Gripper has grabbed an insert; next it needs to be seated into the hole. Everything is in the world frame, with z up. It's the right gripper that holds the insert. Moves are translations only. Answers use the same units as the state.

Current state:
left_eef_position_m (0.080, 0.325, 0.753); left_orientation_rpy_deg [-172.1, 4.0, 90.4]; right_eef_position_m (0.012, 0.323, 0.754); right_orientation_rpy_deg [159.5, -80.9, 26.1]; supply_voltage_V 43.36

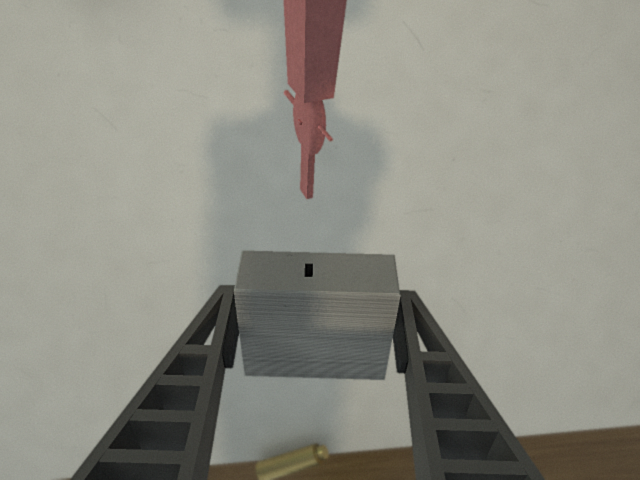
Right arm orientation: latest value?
[159.5, -80.9, 26.1]
